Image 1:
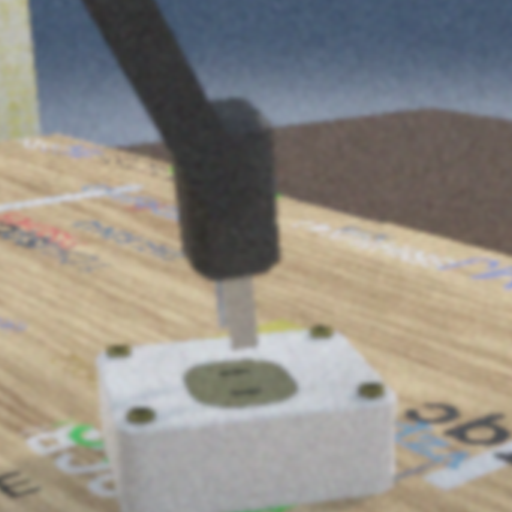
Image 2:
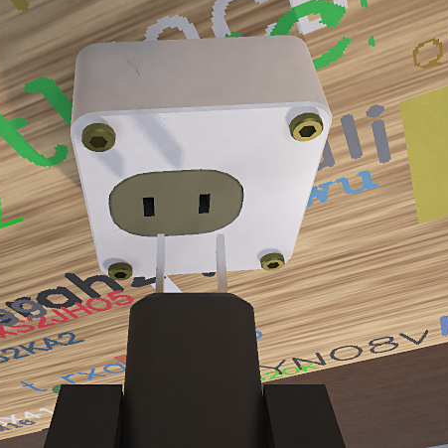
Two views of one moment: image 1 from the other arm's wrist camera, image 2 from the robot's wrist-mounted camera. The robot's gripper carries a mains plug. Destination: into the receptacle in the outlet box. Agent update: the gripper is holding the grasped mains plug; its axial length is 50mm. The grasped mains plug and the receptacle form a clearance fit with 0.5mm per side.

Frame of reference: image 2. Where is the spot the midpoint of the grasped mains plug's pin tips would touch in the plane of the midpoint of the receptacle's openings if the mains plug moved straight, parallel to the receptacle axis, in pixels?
[187, 206]
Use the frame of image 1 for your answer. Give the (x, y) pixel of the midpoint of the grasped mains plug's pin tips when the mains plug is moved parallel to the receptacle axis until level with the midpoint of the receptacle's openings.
[239, 378]
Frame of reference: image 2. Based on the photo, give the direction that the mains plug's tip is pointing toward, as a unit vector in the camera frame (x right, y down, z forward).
[0.00, -0.72, 0.69]
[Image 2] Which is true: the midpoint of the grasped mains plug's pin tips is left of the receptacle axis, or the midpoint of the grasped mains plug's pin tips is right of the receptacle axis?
right
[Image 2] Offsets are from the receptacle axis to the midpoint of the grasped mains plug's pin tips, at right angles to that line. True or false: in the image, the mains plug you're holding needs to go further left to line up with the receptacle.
True
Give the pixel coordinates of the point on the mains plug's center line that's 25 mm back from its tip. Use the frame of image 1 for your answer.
[228, 229]
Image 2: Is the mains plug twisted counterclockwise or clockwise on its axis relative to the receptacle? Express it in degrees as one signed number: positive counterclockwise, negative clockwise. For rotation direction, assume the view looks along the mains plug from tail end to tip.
+0.1
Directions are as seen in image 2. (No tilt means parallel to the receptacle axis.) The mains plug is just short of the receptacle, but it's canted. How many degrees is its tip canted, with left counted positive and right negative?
-4.1°
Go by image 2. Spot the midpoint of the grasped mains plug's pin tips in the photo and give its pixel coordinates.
[190, 241]
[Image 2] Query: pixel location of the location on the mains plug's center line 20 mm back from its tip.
[191, 324]
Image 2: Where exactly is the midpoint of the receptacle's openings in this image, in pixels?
[176, 205]
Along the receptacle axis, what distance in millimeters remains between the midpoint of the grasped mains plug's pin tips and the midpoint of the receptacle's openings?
9.7 mm
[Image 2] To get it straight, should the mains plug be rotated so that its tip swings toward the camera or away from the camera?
Toward the camera
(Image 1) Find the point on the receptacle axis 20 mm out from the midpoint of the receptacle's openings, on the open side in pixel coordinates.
[236, 296]
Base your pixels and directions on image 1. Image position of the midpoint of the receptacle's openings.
[239, 382]
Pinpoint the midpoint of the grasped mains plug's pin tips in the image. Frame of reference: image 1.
[238, 337]
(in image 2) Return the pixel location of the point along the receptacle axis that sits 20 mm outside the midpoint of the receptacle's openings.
[183, 283]
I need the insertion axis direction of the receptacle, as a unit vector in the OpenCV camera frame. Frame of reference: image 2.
[-0.08, -0.77, 0.64]
